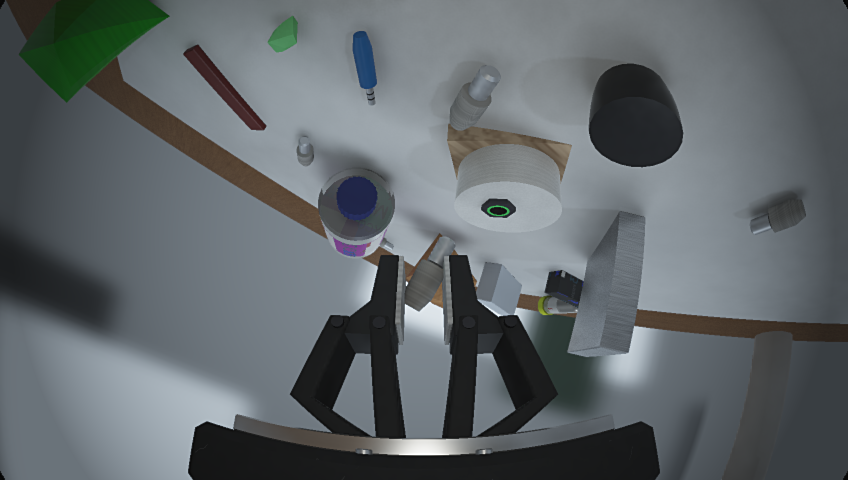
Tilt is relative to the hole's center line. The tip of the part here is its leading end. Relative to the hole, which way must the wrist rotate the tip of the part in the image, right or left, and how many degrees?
Left, 21 degrees

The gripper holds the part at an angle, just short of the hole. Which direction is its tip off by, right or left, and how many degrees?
Right, 21 degrees

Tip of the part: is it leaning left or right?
Right.

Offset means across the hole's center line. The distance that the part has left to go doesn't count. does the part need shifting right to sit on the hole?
yes

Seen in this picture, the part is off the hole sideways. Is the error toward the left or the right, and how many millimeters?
Toward the left, 21.5 mm

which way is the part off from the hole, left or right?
left

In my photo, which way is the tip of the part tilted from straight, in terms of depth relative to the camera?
Toward the camera

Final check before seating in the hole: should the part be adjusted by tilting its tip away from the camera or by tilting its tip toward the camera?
It should be adjusted by tilting its tip 3° away from the camera.
